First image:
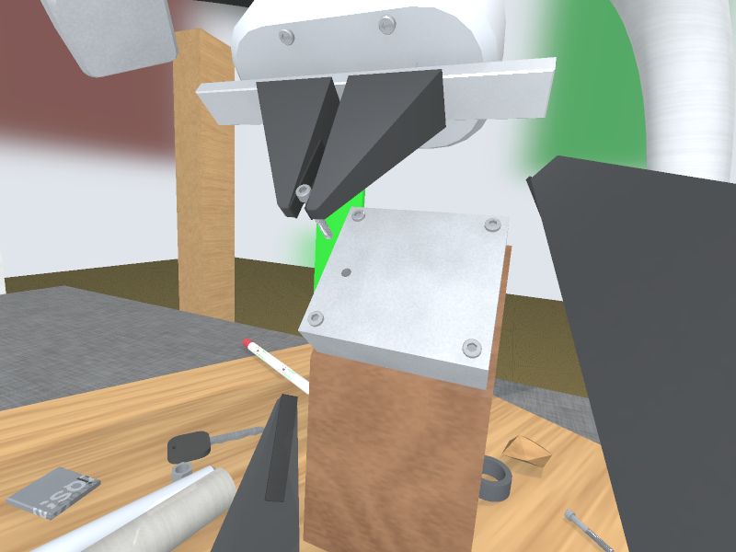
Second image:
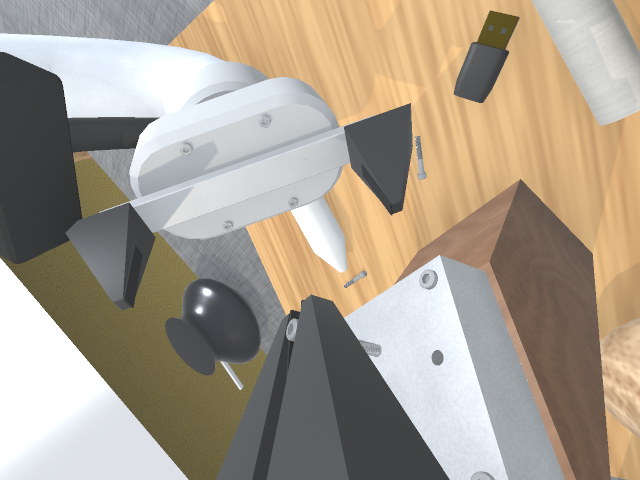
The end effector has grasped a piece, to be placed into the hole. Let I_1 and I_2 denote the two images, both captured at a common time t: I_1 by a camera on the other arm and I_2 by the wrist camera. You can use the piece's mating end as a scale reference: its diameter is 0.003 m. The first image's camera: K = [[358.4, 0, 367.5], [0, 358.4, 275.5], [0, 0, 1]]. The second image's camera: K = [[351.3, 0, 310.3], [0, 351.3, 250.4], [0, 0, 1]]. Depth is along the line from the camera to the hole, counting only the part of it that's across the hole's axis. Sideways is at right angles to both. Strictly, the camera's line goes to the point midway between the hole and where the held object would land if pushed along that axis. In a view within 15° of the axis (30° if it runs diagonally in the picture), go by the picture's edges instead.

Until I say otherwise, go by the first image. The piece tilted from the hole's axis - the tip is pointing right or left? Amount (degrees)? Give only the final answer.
2.1° right
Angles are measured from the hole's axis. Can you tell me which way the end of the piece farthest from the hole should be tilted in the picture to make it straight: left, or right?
Right
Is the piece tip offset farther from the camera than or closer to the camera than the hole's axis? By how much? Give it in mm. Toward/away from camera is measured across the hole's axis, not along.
1.1 mm farther
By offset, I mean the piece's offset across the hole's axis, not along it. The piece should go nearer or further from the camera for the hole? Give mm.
Nearer, 1.1 mm.
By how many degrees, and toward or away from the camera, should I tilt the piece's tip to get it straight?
3.6 degrees, toward the camera.
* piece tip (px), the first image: (329, 236)
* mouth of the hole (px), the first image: (346, 272)
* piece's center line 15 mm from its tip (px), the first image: (313, 207)
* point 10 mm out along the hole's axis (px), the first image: (338, 257)
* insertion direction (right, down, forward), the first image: [0.23, 0.55, 0.80]
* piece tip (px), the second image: (378, 350)
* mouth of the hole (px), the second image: (437, 357)
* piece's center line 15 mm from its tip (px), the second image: (323, 337)
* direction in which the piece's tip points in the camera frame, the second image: [0.87, 0.31, 0.39]
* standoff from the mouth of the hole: 20.9 mm
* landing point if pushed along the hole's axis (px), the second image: (439, 361)
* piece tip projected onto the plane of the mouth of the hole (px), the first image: (346, 270)
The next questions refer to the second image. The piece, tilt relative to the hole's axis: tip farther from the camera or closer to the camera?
closer
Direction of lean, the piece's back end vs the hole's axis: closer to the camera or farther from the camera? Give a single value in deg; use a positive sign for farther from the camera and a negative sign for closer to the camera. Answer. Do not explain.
2.4
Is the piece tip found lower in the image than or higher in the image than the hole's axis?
lower
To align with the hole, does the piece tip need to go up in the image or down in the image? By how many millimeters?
0.8 mm up
